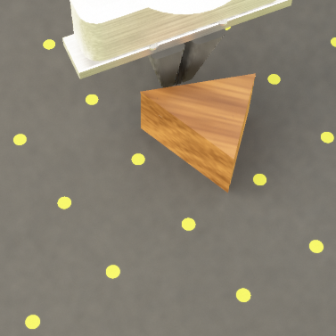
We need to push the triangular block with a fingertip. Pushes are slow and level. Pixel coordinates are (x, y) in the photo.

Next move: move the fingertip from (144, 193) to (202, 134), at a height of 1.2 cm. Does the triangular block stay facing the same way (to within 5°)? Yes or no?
Yes
